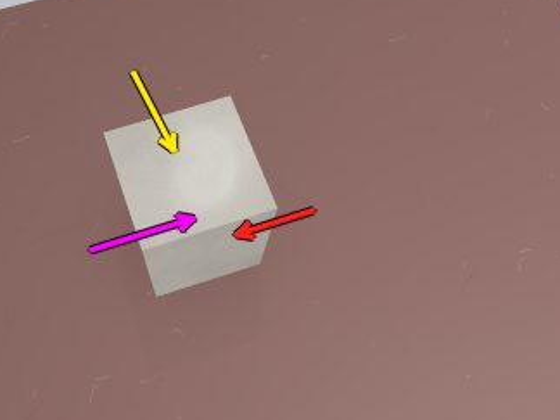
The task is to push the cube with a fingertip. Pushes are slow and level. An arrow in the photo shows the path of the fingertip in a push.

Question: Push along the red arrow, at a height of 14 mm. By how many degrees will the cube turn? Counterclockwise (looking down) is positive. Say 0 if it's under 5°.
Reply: -32
